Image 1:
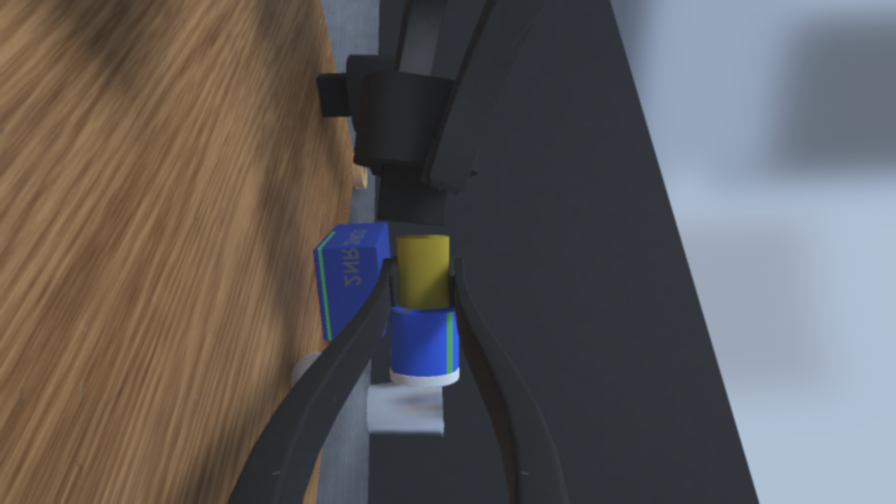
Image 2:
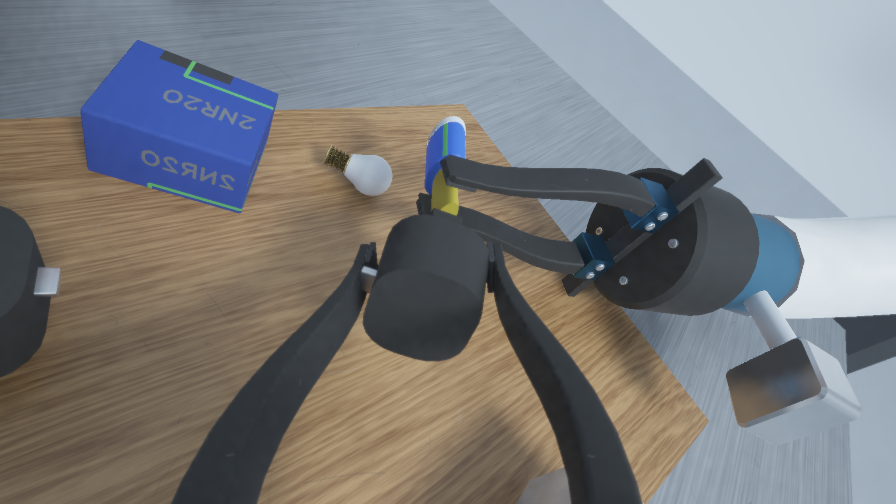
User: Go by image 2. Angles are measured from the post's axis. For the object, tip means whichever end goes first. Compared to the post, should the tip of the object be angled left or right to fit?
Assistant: Left.
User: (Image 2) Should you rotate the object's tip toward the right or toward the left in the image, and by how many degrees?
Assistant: Toward the left, 6.5°
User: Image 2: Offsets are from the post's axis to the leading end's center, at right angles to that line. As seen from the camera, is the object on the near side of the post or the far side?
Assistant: far
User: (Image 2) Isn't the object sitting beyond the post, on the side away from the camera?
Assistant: Yes
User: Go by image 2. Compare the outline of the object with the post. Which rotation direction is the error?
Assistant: Counterclockwise
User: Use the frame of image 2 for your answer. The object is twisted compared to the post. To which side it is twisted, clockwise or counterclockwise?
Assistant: Counterclockwise
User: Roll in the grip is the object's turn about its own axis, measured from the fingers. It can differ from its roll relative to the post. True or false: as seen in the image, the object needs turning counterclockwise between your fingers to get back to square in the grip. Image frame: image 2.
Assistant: True
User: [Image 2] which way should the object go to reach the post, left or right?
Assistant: right
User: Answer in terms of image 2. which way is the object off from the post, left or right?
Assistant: left
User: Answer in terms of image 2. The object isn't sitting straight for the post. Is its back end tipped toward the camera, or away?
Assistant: Toward
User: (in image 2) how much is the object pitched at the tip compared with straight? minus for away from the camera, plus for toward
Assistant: -9.2°
